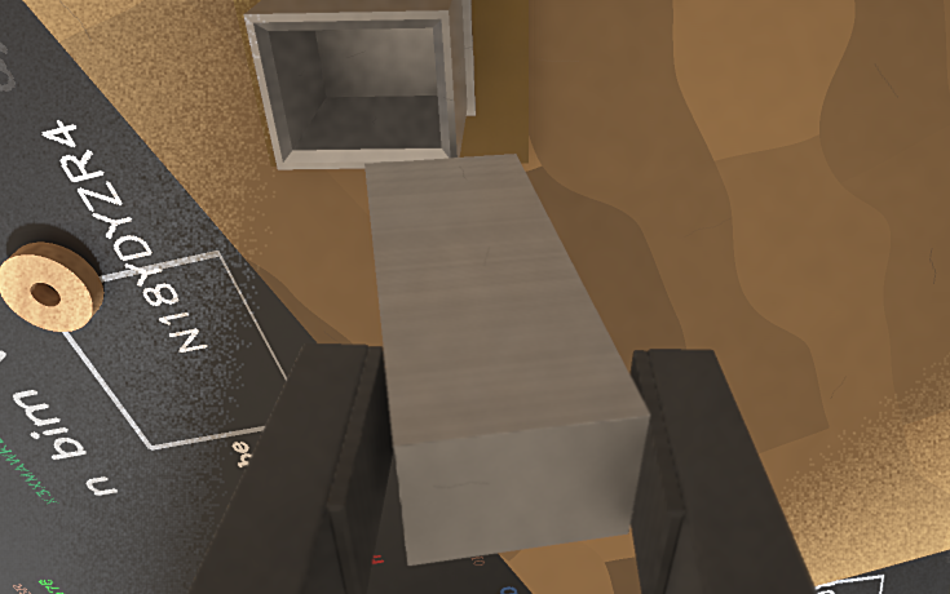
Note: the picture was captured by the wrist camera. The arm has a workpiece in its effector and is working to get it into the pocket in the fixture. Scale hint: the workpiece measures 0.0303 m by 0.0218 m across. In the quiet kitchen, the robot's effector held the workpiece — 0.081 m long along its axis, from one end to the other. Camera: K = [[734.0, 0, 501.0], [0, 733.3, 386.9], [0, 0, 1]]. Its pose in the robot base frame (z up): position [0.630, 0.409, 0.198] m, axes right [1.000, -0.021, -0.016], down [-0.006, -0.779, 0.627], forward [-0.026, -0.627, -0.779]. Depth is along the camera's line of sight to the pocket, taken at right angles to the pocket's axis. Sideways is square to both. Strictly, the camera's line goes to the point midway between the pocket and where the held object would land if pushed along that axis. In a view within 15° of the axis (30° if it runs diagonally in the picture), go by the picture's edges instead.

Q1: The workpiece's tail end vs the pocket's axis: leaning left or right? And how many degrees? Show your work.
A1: Tip at [443, 209]
50 mm back along its center line: [482, 349]
If it were straight, that would be at [418, 349]
The difference has a component of 59.5 px right
At about 6.35 px/mm, that's 59.5 / 6.35 = 9.4 mm
Its tail end leans asin(9.4 / 50) = 11° that way, so its tip points left
Answer: Right, 11 degrees
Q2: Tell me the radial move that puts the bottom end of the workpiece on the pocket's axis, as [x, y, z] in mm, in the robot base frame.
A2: [-17.1, 20.0, 0.0]
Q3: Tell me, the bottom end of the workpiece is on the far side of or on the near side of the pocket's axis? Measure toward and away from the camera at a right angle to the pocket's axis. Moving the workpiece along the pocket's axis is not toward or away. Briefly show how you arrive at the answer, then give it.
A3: Tip at [443, 209], pocket at [357, 95]
Gap along the axis ≈ 10.9 mm
Pushed straight in, it lands at [447, 187]
Its miss has a component of 52.7 px to the far side
Scale that way ≈ 4.52 px/mm
Offset = 52.7 / 4.52 = 11.7 mm
Answer: Far side
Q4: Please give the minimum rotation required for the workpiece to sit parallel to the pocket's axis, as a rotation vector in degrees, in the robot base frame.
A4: [-1, -11, 0]
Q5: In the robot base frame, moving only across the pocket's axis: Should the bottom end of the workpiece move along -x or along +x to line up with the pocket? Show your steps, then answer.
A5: Move right ≈ -23.6 mm, along [0.92, -0.39, 0.00]
Move to the far side ≈ -11.7 mm, along [-0.39, -0.92, 0.00]
x: -23.6 × 0.92 + -11.7 × -0.39 = -17.1 mm
Answer: -x
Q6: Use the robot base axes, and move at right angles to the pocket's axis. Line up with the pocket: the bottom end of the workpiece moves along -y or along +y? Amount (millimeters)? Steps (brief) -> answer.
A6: Move right ≈ -23.6 mm, along [0.92, -0.39, 0.00]
Move to the far side ≈ -11.7 mm, along [-0.39, -0.92, 0.00]
y: -23.6 × -0.39 + -11.7 × -0.92 = 20.0 mm
Answer: +y, 20.0 mm
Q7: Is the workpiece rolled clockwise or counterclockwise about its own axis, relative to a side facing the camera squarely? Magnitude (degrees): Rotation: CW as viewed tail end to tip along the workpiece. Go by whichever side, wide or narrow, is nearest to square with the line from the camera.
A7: Clockwise, 12 degrees
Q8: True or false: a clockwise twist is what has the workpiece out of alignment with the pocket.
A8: True
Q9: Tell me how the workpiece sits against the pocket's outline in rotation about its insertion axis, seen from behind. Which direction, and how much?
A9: Clockwise, 2 degrees
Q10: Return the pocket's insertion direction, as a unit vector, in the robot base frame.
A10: [0.00, 0.00, -1.00]
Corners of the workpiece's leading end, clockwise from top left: [364, 163], [515, 153], [513, 249], [375, 261]
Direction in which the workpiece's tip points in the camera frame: [-0.18, -0.63, 0.76]
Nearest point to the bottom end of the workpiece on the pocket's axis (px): [347, 113]
